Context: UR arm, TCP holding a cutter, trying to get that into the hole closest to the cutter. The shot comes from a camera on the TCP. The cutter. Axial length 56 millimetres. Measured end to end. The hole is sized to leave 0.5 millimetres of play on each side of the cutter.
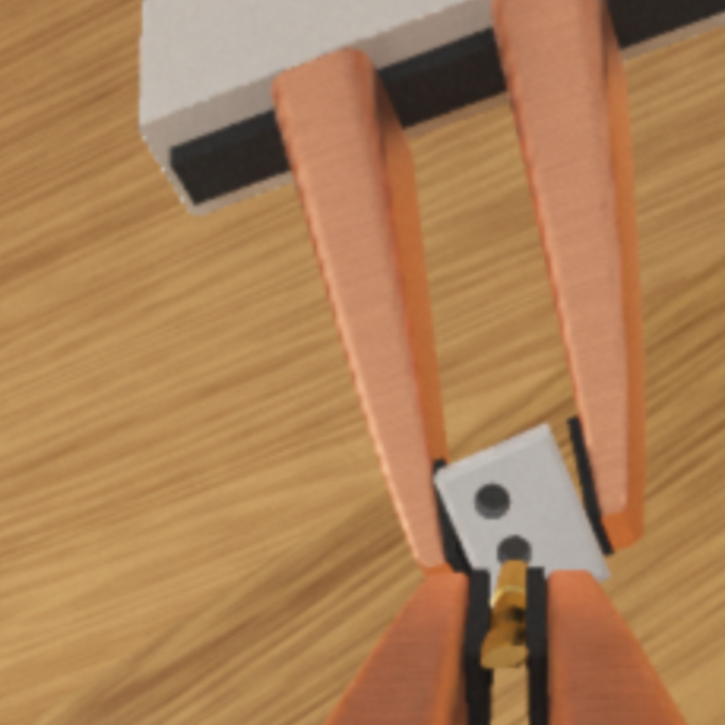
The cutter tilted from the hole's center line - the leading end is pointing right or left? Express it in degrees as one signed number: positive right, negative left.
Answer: 1

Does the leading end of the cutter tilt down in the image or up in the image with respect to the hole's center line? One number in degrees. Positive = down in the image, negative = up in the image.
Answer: 2

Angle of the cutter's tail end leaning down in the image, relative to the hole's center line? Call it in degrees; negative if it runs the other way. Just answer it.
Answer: -2
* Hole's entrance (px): (514, 553)
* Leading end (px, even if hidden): (515, 575)
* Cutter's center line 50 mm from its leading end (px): (505, 645)
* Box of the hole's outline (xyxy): [496, 535, 532, 571]
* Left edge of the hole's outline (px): (496, 553)
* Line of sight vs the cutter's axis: 7 degrees
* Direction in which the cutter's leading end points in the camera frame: [0.06, -0.19, 0.98]

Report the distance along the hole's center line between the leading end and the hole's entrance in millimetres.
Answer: Hard to tell from nearly end-on: probably 20 to 42 mm. A look from the side would settle it.
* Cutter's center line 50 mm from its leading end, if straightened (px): (515, 661)
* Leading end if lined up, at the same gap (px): (514, 584)
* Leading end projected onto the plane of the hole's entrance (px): (514, 545)
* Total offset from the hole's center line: 1.1 mm
